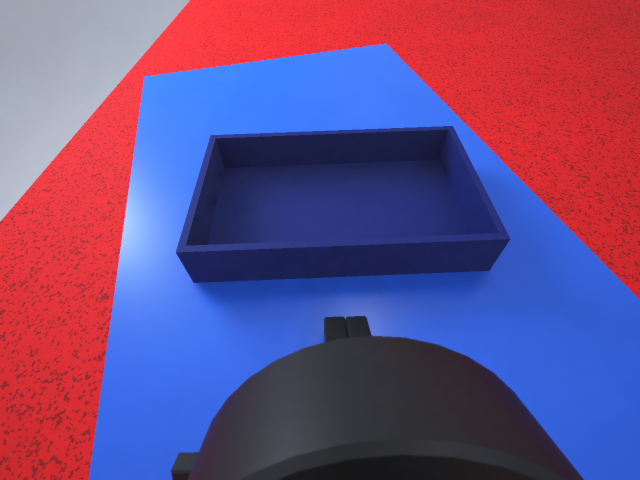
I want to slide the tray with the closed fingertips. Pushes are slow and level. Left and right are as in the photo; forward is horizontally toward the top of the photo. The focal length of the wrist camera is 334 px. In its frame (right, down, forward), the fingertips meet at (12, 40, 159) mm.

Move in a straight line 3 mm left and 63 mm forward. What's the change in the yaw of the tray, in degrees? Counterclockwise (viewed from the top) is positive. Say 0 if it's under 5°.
0
